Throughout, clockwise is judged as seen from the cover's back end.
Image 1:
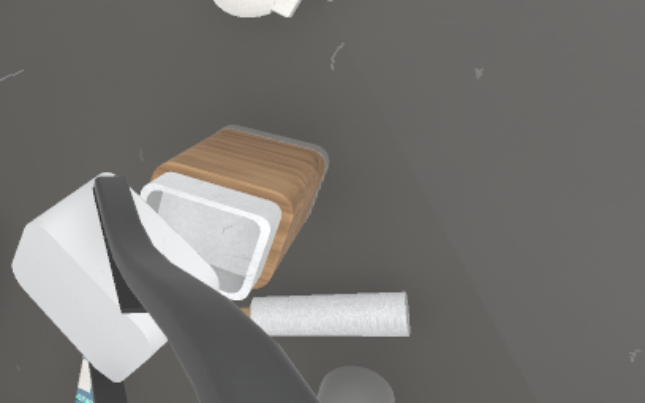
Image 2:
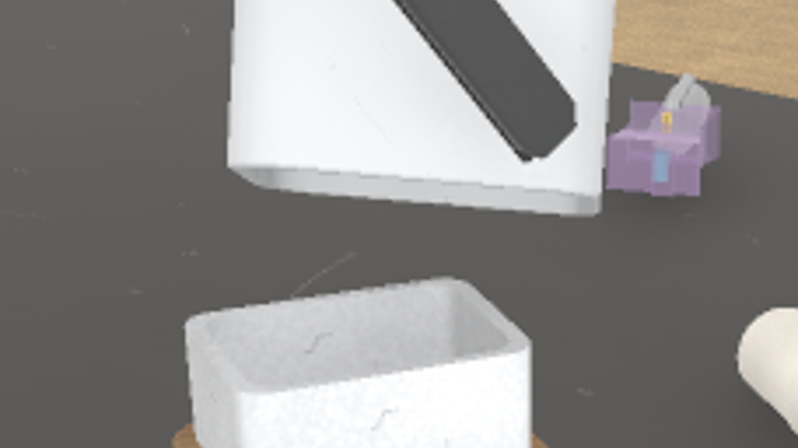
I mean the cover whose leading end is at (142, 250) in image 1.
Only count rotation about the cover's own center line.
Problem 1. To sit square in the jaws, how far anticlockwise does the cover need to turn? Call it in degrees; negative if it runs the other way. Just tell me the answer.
25
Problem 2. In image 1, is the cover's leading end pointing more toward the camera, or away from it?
away
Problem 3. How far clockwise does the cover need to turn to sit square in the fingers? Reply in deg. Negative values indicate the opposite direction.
-25
